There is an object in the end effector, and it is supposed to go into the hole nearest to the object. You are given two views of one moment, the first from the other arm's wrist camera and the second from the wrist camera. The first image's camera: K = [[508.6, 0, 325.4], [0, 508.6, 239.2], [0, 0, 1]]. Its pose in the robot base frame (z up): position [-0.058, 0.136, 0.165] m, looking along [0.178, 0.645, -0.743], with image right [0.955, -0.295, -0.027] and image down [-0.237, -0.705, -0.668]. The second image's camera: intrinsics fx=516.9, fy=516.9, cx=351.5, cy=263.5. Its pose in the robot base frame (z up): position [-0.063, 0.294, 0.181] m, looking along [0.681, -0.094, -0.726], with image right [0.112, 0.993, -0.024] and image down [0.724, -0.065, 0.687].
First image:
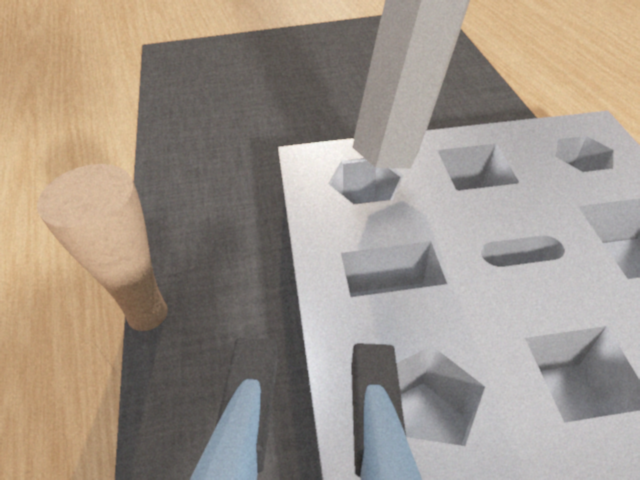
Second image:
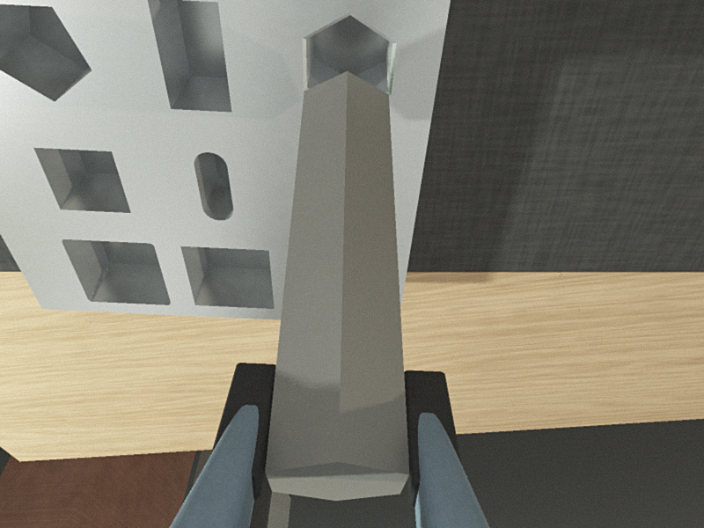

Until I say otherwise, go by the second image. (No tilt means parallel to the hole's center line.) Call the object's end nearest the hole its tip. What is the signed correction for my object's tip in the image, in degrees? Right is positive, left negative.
2°

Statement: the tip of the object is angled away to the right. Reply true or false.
false

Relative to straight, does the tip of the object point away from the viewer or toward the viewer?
toward

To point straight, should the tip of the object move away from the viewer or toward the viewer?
away

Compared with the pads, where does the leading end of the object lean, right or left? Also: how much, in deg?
Left, 1°

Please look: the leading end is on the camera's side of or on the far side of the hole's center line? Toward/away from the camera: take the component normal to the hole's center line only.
Far side
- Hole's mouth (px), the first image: (365, 179)
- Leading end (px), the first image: (386, 149)
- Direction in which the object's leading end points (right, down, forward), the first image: [-0.15, 0.70, 0.70]
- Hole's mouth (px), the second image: (348, 67)
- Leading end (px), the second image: (345, 113)
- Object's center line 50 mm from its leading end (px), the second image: (342, 248)
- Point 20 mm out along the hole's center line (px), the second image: (346, 97)
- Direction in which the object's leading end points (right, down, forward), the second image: [0.01, -0.81, 0.59]
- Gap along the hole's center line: 14.3 mm
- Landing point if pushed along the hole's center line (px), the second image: (347, 91)
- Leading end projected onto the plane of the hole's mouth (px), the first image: (383, 177)

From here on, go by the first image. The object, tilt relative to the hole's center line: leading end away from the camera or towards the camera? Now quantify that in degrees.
Towards, 4°

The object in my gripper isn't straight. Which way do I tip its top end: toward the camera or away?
Toward the camera.
